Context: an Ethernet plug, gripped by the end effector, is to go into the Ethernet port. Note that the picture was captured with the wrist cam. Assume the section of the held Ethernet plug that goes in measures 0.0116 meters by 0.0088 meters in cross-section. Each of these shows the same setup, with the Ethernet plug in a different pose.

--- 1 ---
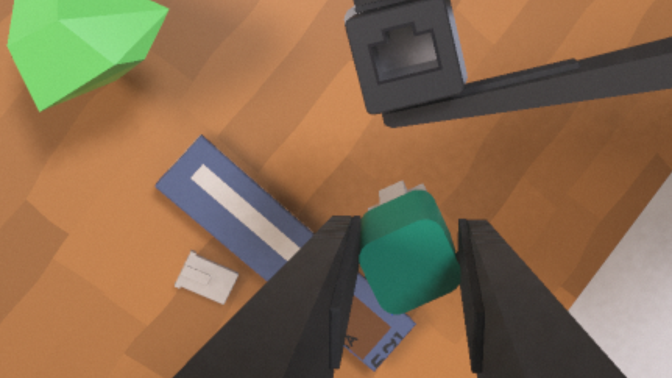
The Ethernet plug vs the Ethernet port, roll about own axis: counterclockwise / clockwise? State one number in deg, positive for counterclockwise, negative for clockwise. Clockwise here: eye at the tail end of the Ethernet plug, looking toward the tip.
+11
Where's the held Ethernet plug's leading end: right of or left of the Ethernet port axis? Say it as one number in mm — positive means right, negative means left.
-0.3
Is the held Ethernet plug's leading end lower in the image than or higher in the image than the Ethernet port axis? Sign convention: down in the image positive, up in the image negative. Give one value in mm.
+28.3
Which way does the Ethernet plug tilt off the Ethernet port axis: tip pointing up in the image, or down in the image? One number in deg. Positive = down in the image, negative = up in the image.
+1
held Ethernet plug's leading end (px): (402, 210)
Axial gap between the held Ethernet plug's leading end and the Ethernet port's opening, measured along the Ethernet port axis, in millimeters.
Unclear when looking along the axis: about 5 to 24 mm. A look from the side would settle it.

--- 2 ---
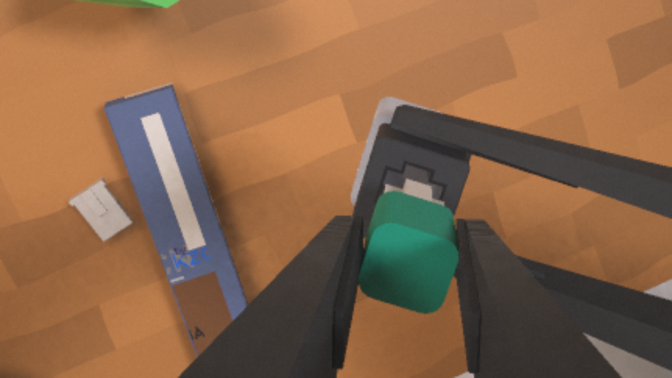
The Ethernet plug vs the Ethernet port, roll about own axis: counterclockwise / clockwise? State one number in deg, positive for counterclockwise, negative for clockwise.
0
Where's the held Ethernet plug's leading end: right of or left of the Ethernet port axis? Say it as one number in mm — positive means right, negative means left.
0.0
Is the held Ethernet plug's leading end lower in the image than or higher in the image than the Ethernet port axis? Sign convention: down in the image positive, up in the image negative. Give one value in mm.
0.0
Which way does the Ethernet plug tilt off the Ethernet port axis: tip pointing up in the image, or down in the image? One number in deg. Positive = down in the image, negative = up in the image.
0
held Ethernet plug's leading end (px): (410, 208)
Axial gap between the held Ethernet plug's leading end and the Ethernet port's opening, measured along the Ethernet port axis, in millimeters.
Unclear when looking along the axis: about 6 to 25 mm. A look from the side would settle it.

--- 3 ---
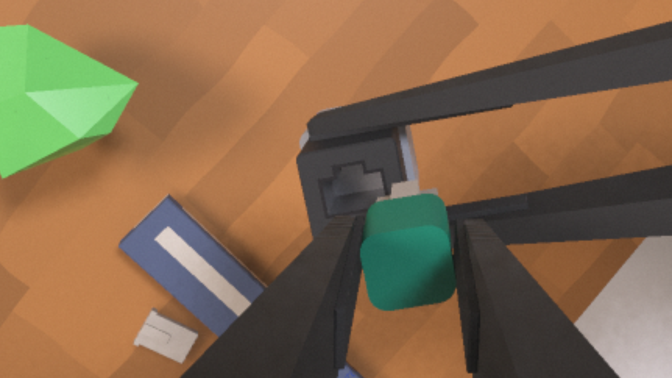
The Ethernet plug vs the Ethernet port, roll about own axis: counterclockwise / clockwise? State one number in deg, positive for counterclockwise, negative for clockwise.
0
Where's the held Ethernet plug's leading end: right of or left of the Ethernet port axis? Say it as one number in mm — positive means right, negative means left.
+11.1
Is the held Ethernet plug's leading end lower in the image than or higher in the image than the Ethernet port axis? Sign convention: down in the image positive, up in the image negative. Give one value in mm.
+1.7
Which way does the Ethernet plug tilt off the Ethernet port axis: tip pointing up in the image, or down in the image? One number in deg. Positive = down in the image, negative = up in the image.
0
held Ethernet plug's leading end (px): (410, 208)
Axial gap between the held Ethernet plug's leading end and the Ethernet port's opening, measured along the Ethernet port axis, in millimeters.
Unclear when looking along the axis: about 0 to 19 mm. A look from the side would settle it.

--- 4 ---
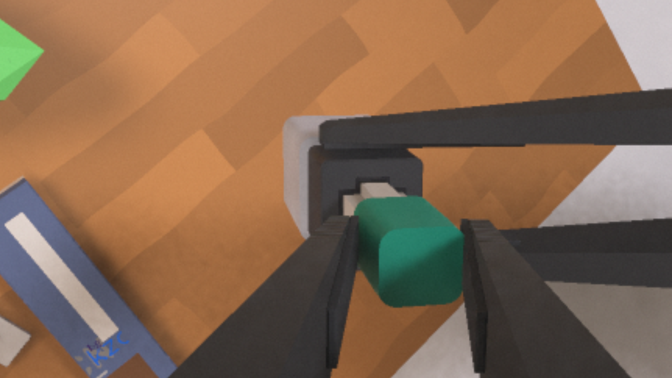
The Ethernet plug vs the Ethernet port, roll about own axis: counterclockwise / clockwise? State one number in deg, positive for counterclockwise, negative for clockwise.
0
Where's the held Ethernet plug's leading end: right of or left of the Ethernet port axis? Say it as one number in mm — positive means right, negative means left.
0.0
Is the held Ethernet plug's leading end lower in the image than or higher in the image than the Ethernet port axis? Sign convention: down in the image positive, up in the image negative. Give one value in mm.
0.0
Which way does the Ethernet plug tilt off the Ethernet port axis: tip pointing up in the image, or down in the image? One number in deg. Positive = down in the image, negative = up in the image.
0
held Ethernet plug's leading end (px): (373, 210)
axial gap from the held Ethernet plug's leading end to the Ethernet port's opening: 0.9 mm

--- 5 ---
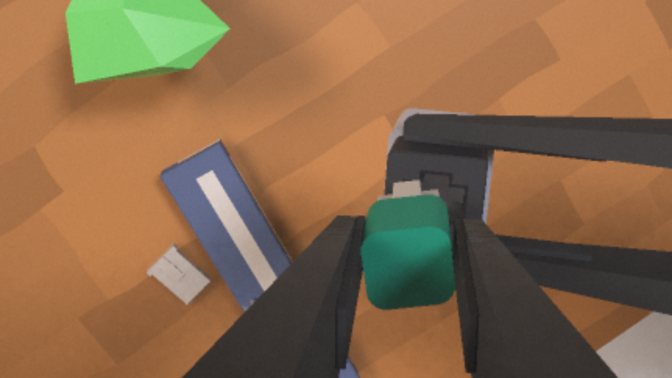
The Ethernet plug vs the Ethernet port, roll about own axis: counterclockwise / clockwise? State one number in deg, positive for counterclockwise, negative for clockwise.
+11
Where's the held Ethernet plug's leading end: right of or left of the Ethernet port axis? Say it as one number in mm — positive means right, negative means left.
-4.2
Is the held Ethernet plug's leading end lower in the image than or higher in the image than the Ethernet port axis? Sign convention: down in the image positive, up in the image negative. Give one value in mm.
-0.6
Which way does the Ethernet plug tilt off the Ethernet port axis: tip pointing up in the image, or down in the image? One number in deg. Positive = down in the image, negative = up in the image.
0
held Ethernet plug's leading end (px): (410, 208)
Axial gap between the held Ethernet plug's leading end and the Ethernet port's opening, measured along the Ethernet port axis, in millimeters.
Unclear when looking along the axis: about 2 to 21 mm. A look from the side would settle it.

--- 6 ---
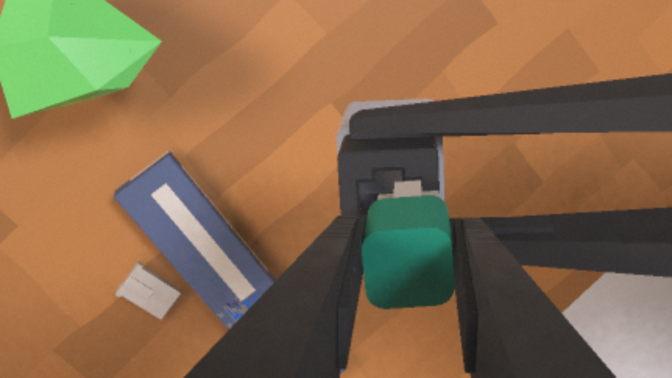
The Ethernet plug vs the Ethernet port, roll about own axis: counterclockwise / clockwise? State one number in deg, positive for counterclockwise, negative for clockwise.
+2
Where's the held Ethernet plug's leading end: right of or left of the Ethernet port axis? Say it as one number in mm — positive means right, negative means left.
+4.1
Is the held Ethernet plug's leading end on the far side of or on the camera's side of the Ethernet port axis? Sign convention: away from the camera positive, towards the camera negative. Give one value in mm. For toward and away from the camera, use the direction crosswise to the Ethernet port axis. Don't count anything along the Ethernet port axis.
-0.1
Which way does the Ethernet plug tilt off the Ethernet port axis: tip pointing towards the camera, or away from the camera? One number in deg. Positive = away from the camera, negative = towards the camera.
+2
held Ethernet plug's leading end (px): (409, 208)
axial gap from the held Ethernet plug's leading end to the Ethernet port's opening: 7.3 mm

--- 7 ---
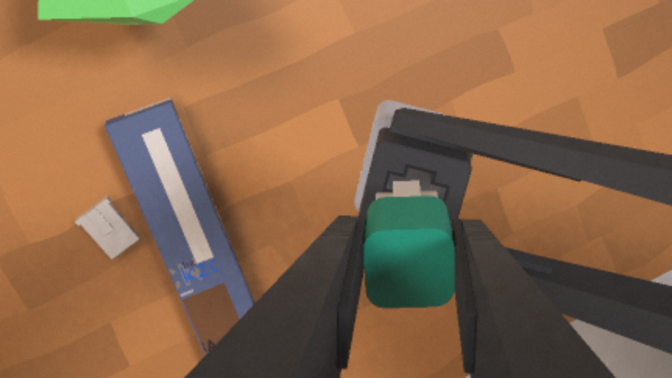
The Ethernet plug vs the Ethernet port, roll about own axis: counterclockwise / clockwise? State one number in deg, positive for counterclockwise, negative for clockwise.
+16
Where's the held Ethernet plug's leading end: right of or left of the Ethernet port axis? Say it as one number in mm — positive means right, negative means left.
-1.4
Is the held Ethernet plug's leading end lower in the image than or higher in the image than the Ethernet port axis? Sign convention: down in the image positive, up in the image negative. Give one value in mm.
-0.7
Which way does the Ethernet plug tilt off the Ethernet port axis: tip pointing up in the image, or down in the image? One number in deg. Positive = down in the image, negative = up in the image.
0
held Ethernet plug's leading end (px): (406, 208)
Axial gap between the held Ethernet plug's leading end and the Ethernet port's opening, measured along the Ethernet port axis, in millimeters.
Unclear when looking along the axis: about 6 to 26 mm. A look from the side would settle it.

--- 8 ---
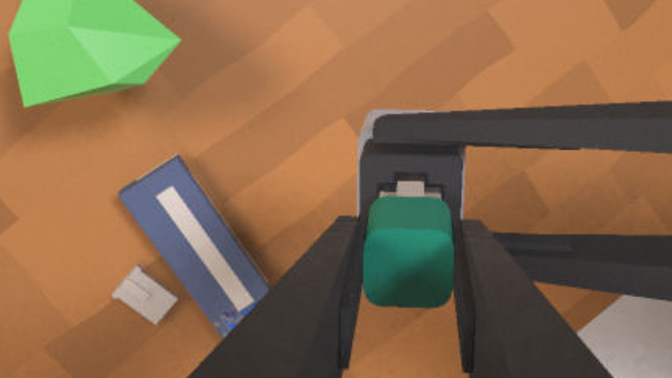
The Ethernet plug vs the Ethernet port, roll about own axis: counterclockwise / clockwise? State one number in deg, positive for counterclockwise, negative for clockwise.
0
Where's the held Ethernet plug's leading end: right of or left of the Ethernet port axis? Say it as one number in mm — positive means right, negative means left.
0.0
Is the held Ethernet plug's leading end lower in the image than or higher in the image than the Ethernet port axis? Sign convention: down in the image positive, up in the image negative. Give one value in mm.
0.0
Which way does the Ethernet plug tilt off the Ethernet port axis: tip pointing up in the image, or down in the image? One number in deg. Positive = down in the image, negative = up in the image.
0
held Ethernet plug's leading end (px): (410, 208)
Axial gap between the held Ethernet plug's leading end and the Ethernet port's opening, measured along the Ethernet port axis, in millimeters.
Unclear when looking along the axis: about 0 to 17 mm. A look from the side would settle it.
